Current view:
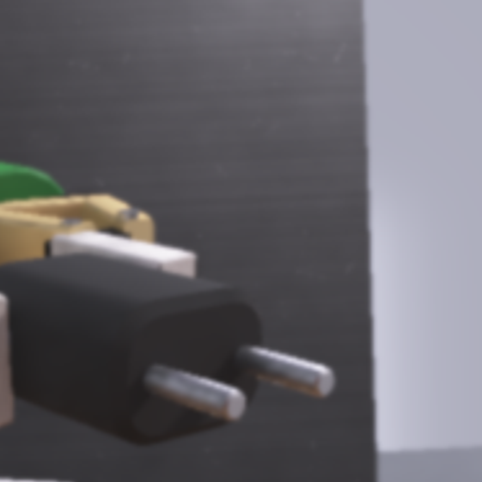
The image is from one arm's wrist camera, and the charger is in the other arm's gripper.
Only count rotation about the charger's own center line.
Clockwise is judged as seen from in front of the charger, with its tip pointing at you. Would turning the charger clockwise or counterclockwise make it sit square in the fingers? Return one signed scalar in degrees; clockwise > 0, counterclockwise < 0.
-3.2

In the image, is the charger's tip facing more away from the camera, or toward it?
Toward

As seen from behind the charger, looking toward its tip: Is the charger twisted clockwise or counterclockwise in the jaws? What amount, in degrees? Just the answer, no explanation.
Counterclockwise, 3.2°
